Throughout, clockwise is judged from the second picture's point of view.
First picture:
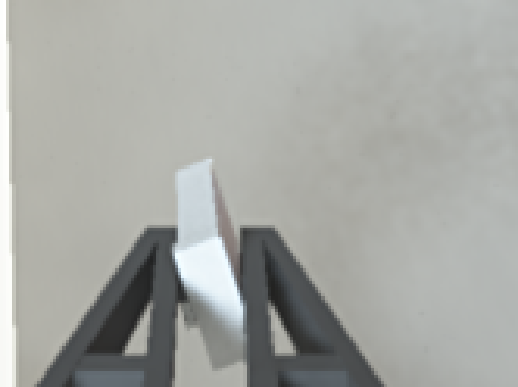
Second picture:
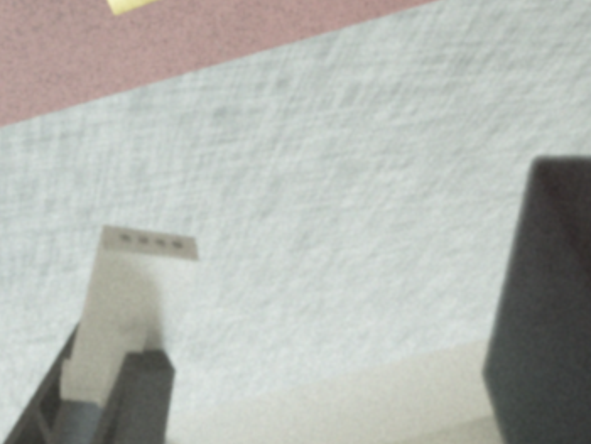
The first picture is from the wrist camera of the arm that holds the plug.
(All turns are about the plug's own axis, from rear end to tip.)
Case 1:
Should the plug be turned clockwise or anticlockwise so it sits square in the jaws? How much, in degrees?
Anticlockwise, 19°
